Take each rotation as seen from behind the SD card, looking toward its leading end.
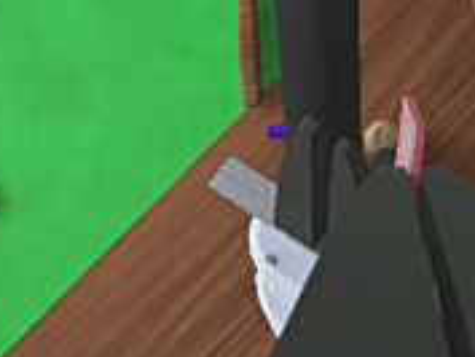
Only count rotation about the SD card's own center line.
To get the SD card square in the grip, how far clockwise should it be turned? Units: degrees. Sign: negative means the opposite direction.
-6
